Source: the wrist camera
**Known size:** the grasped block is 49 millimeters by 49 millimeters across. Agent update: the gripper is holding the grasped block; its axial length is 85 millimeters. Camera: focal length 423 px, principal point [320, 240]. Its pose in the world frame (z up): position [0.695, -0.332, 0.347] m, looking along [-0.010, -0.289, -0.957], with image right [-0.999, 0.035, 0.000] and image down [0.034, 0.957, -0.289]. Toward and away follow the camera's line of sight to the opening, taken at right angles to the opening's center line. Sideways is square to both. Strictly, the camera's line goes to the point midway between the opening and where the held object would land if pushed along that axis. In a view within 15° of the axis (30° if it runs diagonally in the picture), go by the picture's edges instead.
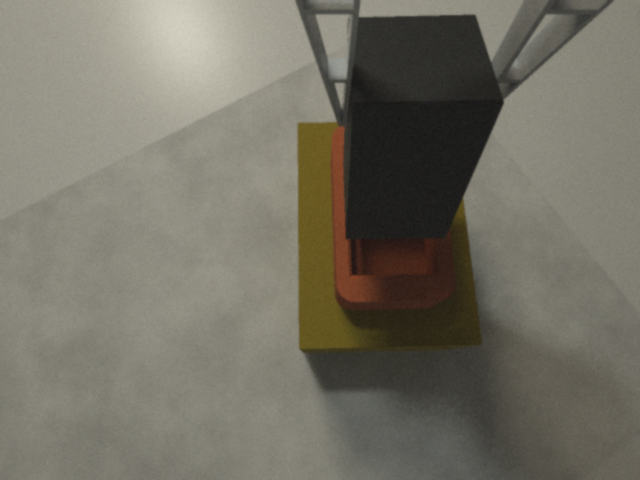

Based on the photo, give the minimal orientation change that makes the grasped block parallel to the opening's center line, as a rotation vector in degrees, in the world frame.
[-15, -1, 0]

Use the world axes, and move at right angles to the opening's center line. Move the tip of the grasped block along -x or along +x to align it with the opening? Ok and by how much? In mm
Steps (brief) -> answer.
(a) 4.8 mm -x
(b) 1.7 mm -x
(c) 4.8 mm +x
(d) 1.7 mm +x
Move right ≈ 8.7 mm, along [-0.88, 0.48, 0.00]
Move to the far side ≈ -5.9 mm, along [-0.48, -0.88, 0.00]
x: 8.7 × -0.88 + -5.9 × -0.48 = -4.8 mm
Final answer: a

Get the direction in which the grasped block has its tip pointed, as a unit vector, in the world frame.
[-0.02, 0.25, -0.97]

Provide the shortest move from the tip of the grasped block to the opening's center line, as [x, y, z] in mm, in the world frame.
[-4.8, 9.4, 0.0]

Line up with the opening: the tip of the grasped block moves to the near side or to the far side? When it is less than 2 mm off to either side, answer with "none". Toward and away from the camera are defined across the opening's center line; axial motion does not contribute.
near side

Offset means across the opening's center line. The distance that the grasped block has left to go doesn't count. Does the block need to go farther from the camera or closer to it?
Closer to the camera, by 5.9 mm.

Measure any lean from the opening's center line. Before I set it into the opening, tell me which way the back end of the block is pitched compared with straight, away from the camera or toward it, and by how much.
Away from the camera by 12°

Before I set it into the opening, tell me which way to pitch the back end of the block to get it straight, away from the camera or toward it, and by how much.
Toward the camera by 12°

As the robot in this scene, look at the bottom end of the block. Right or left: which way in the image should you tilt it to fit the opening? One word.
left

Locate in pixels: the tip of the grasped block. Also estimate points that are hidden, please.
[391, 199]

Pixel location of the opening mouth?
[393, 232]

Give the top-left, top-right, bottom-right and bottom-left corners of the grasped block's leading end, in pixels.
[344, 165], [430, 164], [443, 237], [347, 238]

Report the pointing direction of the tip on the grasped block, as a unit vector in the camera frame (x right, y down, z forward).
[0.02, 0.52, 0.85]

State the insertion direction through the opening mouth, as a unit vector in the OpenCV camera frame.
[0.00, 0.29, 0.96]

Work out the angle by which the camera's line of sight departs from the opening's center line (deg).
20°

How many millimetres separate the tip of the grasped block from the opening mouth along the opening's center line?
27.1 mm

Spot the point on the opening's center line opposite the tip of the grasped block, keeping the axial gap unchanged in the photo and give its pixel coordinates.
[401, 216]

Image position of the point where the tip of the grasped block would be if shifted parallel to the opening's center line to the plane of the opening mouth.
[383, 217]

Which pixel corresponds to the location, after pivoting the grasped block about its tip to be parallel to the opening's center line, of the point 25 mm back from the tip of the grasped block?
[399, 179]

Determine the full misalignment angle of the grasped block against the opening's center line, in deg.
15°

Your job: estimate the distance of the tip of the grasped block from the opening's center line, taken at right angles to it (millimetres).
10.5 mm
